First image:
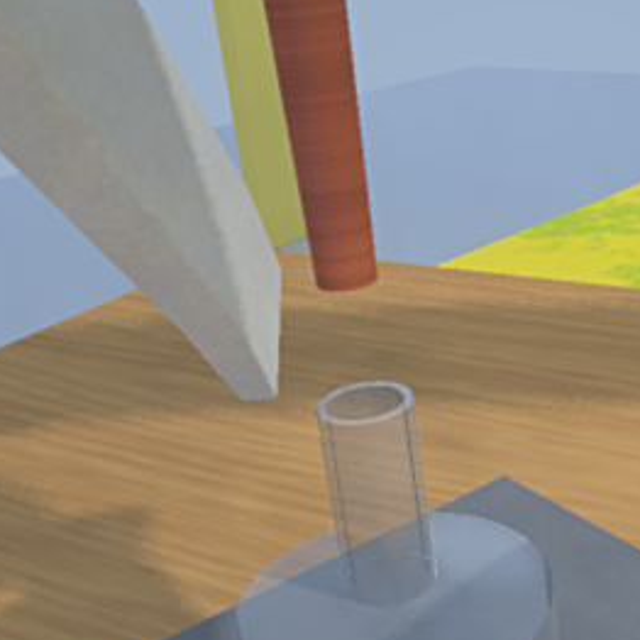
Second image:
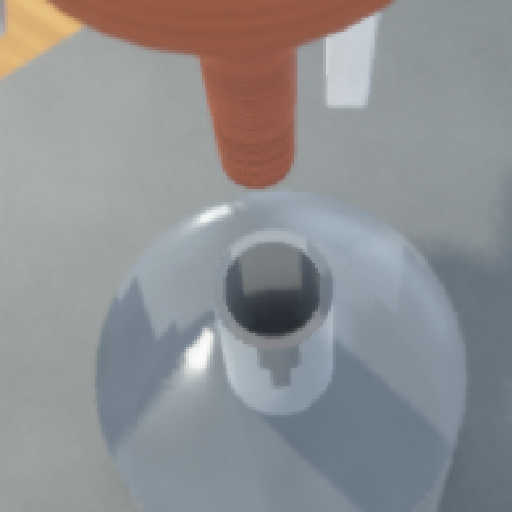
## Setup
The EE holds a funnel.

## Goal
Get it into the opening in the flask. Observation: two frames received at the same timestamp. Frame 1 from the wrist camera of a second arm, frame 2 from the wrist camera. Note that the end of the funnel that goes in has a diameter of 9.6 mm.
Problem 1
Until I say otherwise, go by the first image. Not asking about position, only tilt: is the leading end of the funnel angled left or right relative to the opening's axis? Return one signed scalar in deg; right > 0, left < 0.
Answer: 0

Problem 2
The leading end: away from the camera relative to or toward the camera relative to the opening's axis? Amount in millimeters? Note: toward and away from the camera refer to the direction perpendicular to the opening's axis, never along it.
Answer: toward, 7.6 mm

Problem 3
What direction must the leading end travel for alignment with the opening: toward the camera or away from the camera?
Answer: away
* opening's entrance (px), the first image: [365, 402]
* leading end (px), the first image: [347, 281]
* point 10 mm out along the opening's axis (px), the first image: [355, 335]
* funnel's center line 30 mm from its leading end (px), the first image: [310, 38]
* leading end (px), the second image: [257, 153]
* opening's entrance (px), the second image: [272, 288]
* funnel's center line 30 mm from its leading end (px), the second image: [244, 20]
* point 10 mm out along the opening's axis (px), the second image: [269, 258]
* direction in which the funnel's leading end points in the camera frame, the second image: [0.02, 0.53, 0.85]
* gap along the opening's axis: 20.2 mm
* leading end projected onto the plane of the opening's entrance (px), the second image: [264, 222]
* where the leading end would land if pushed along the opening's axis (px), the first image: [368, 426]
